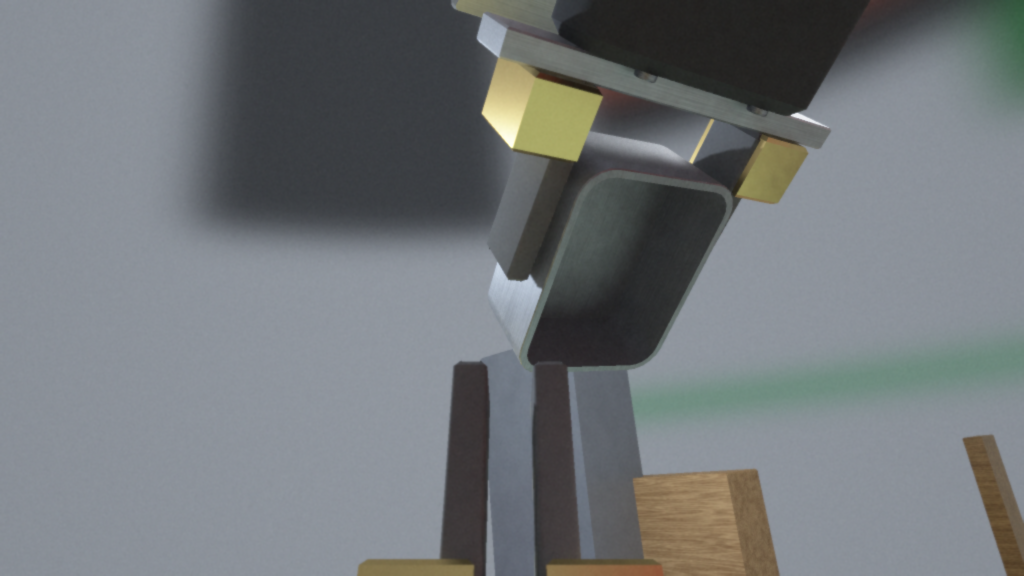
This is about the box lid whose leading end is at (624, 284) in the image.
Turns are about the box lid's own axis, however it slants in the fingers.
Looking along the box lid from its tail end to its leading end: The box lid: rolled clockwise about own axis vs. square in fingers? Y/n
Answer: Yes
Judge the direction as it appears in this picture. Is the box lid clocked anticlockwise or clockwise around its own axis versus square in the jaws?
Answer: Anticlockwise
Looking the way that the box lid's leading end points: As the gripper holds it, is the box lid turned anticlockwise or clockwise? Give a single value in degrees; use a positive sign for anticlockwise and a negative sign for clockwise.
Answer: -2.1
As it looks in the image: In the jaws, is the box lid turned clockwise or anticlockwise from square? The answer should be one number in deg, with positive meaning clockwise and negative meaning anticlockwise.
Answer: -2.1
